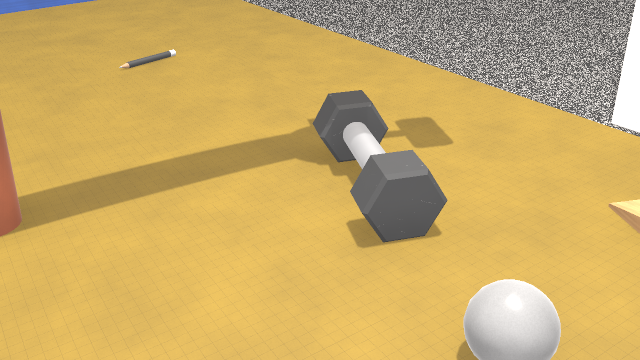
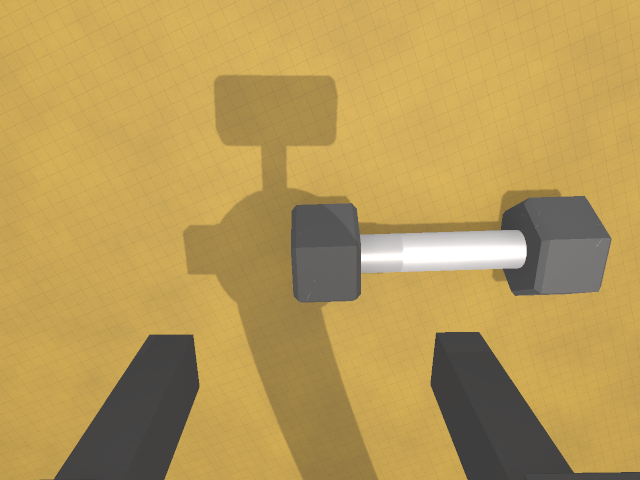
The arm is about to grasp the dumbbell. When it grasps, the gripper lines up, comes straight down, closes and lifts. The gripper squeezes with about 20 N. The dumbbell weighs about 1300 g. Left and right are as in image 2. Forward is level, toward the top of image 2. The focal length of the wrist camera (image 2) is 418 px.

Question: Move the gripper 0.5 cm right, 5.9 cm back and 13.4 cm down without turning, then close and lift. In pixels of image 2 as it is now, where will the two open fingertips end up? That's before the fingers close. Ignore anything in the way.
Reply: [266, 310] and [378, 309]

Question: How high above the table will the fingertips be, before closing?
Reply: 2.4 cm

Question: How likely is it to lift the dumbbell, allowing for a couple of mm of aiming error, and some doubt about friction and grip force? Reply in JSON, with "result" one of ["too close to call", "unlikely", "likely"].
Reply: {"result": "unlikely"}

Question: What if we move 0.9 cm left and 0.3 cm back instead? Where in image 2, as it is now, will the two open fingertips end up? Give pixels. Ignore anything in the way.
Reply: [169, 367] and [402, 365]

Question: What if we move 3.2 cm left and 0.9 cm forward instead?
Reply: [88, 335] and [330, 333]

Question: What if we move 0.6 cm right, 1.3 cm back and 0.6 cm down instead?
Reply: [222, 380] and [440, 378]

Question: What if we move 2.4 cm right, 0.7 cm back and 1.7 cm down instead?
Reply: [277, 345] and [482, 343]
